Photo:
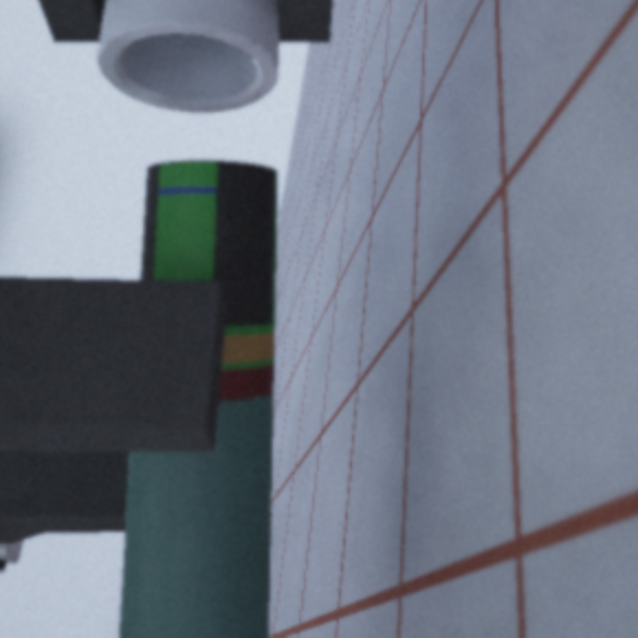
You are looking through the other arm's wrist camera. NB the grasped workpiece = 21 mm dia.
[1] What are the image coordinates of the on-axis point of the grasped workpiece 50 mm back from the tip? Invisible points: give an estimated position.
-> (200, 508)
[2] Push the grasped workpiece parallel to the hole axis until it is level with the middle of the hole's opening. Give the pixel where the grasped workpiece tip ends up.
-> (219, 85)
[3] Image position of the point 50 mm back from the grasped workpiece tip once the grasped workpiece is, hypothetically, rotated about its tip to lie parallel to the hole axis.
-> (186, 522)
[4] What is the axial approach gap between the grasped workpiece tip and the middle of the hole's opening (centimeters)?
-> 1.54 cm
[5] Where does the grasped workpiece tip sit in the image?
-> (213, 168)
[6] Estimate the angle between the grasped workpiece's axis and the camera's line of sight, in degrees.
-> 82°
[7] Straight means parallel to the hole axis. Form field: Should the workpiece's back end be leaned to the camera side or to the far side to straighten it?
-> The back end should be leaned 14° to the camera side.
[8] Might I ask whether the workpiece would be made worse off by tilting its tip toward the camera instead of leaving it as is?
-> Yes
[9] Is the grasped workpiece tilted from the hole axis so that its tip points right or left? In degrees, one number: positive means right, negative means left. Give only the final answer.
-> -2
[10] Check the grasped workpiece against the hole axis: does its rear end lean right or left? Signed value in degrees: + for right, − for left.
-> 2
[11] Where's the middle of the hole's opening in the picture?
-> (189, 73)
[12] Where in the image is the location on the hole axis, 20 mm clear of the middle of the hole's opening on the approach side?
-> (178, 186)
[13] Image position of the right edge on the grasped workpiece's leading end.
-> (278, 170)
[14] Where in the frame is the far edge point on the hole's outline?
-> (187, 104)
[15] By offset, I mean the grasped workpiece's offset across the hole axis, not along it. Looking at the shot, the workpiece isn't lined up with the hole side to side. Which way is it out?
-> Right
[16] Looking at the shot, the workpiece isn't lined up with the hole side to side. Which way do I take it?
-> Left
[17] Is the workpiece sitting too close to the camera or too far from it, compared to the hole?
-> Too far
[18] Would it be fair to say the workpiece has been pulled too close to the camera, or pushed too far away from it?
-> pushed
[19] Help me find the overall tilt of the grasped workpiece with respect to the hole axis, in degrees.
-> 15°
